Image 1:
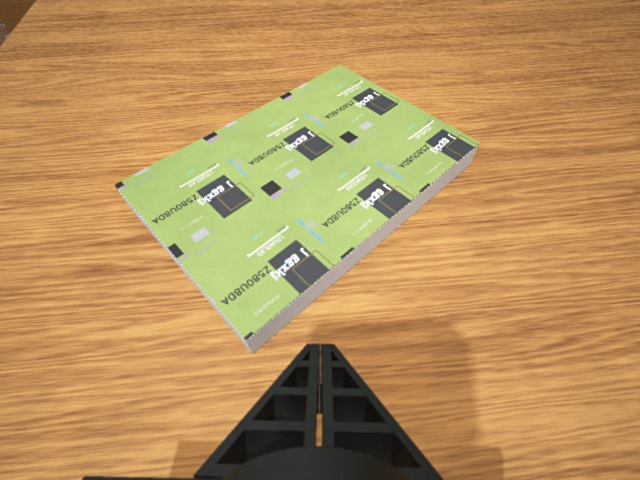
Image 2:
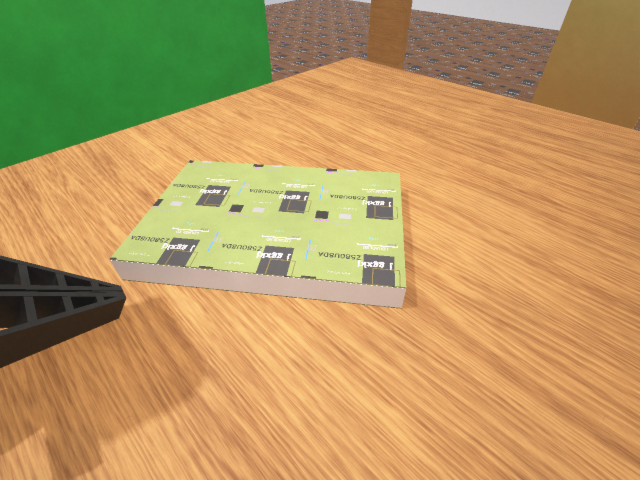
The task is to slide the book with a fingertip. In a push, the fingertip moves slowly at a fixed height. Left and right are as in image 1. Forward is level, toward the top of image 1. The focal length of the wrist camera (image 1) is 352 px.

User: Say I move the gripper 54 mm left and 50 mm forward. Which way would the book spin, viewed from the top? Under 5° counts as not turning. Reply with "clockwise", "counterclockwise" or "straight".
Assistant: clockwise
